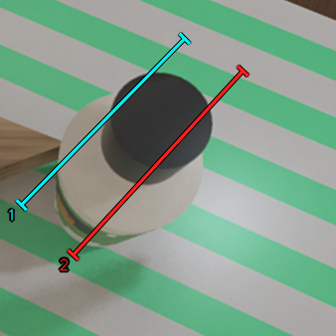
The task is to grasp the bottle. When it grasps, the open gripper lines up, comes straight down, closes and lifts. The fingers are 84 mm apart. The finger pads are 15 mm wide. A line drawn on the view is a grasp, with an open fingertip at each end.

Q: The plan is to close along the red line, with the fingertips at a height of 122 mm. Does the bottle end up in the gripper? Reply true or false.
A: true
